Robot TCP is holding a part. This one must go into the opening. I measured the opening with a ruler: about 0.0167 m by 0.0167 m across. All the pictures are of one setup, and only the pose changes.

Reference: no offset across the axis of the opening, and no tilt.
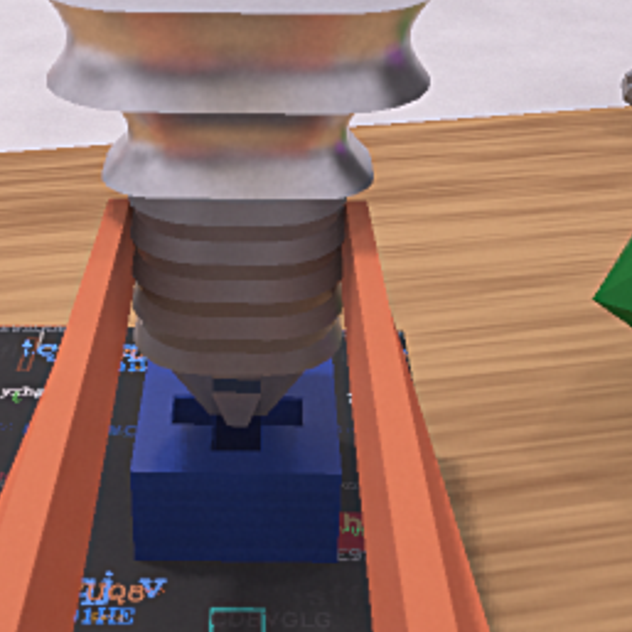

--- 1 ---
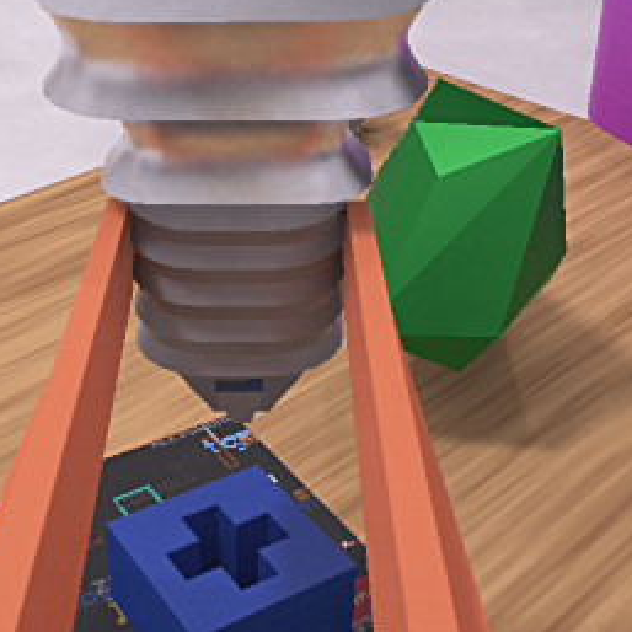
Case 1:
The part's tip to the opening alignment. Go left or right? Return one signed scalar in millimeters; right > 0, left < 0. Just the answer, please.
-1.6
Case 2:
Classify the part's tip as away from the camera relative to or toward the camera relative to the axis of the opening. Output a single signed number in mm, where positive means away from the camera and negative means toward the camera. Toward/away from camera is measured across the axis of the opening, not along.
-0.8
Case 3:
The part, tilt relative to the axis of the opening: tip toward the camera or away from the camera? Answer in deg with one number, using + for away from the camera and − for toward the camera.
+2
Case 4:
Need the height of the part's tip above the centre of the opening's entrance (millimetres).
24.1

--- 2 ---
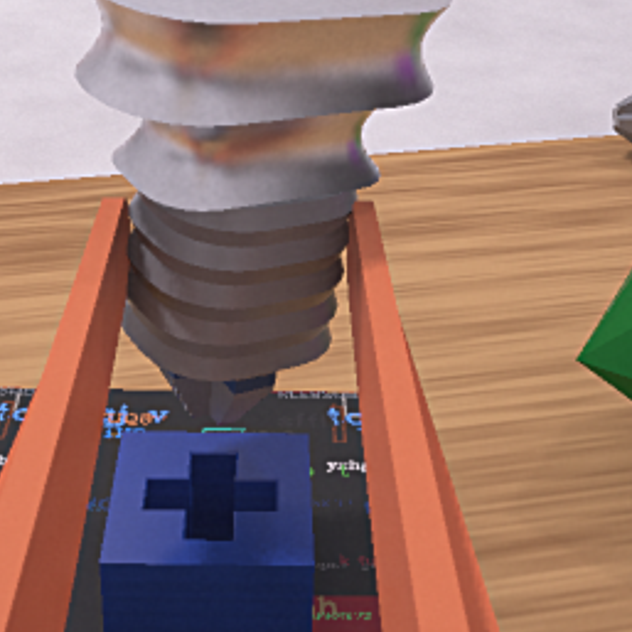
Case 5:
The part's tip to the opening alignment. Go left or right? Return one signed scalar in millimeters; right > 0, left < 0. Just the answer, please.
-0.4
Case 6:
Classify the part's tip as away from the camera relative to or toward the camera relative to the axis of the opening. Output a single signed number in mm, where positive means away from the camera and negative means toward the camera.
+6.8
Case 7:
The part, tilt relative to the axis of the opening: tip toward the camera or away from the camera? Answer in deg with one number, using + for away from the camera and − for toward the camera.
0
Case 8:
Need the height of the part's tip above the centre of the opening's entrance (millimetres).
8.5

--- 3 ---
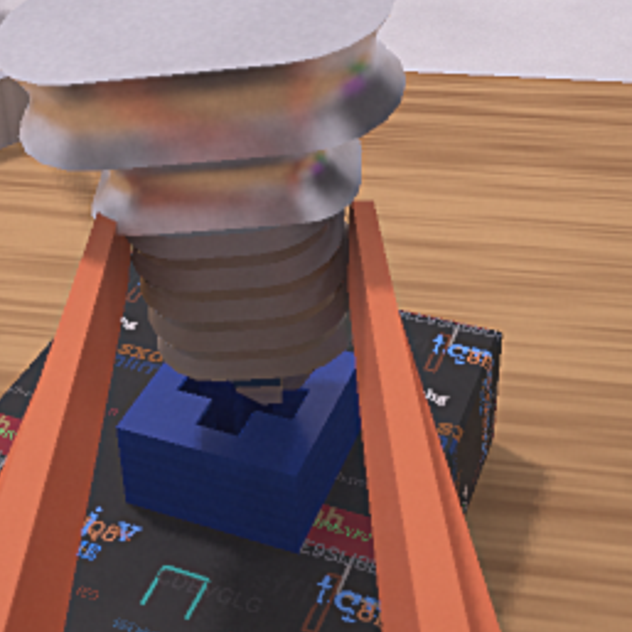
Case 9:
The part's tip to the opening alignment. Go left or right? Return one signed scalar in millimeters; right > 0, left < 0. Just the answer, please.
-4.2
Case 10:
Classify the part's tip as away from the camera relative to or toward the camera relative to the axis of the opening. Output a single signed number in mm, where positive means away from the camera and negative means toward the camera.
-2.4
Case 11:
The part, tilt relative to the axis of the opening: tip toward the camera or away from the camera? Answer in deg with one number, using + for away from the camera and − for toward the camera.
+6
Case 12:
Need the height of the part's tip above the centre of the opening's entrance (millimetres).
2.9

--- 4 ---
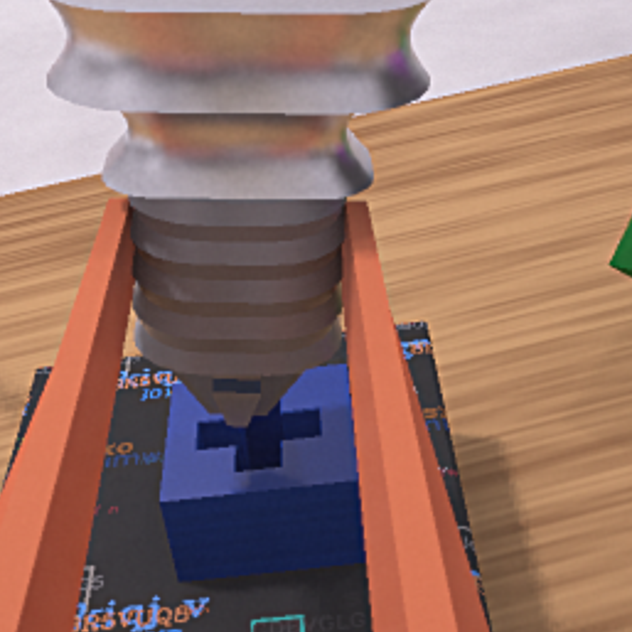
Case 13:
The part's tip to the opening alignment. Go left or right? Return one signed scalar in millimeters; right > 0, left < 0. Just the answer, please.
+2.2
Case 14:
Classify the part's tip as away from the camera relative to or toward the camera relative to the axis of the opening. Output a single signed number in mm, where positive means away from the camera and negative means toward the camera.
-4.8
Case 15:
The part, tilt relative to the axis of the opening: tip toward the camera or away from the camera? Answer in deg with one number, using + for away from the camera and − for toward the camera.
0
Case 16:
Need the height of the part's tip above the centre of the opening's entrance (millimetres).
7.3

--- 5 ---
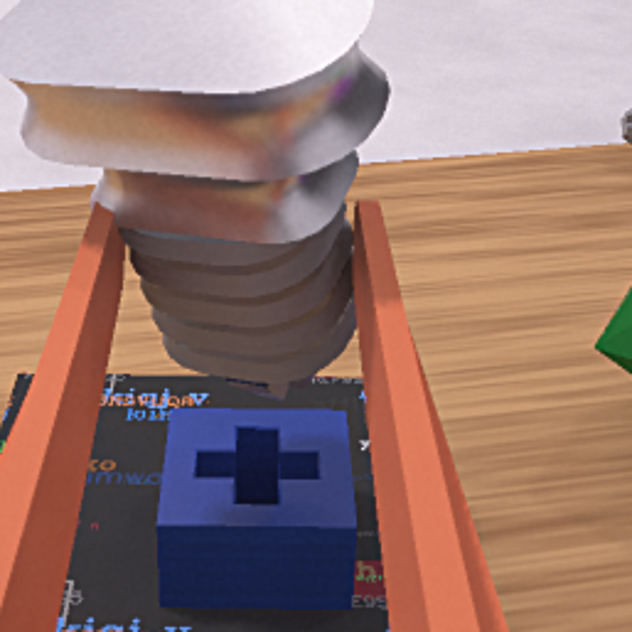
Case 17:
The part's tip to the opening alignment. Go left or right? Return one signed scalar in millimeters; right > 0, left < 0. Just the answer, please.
-3.4
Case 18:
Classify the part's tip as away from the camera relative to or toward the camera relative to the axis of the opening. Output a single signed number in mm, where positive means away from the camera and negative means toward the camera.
+2.4
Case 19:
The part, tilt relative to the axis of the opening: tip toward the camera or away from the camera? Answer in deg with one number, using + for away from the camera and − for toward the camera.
+15
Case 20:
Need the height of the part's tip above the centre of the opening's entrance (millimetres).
12.3

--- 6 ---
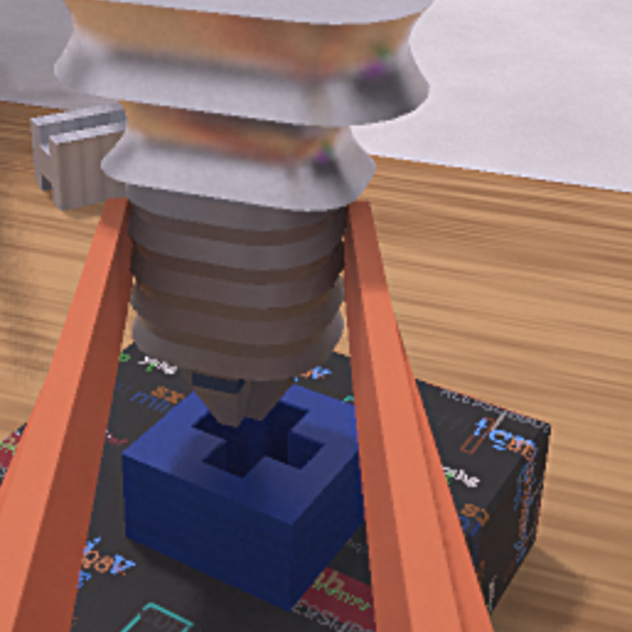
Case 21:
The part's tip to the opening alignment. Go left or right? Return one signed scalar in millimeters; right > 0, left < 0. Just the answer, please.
+2.5
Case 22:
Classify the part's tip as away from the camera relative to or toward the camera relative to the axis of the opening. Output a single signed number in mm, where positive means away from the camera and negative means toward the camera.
-0.9
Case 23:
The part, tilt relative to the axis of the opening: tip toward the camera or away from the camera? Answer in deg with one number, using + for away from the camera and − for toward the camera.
0
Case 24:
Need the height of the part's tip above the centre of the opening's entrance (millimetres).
4.7

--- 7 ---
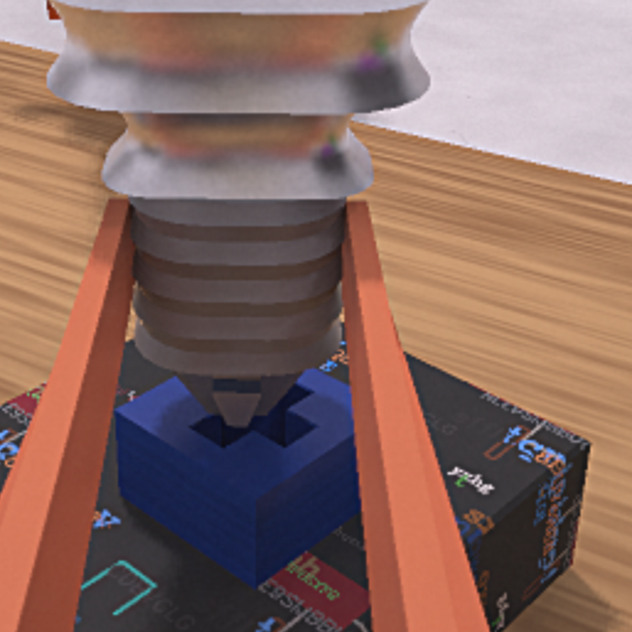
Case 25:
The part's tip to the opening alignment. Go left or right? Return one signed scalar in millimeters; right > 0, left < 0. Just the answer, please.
+1.9
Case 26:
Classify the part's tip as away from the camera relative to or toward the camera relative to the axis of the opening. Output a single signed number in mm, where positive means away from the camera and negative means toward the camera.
-0.7
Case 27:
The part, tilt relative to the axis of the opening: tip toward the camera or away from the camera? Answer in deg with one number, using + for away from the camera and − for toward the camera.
0
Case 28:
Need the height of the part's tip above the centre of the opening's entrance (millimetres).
0.4
